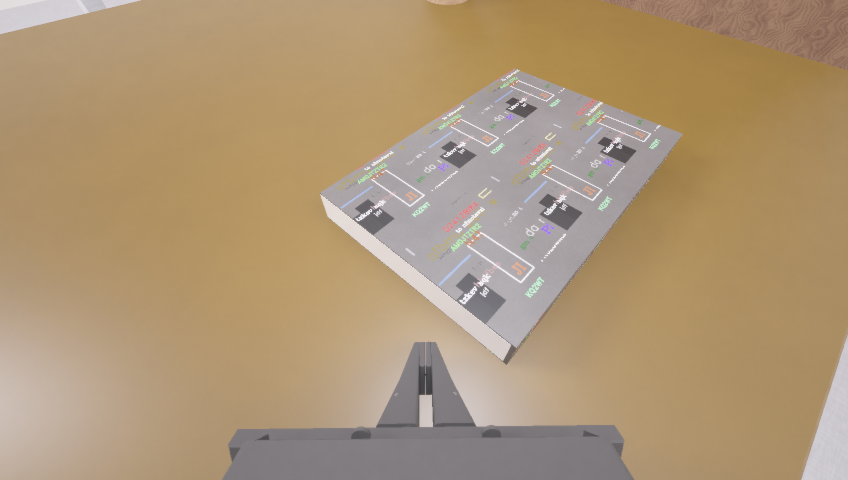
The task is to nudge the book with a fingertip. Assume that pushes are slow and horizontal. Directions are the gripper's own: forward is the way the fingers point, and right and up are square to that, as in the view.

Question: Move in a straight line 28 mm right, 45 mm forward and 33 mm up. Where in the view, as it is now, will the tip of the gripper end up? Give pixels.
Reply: [478, 247]

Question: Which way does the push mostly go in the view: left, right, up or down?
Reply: up

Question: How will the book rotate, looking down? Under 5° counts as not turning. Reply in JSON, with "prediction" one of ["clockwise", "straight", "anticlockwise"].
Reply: {"prediction": "straight"}

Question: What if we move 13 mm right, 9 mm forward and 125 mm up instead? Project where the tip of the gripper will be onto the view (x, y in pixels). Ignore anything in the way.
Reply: [459, 23]

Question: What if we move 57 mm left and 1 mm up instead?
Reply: [289, 354]
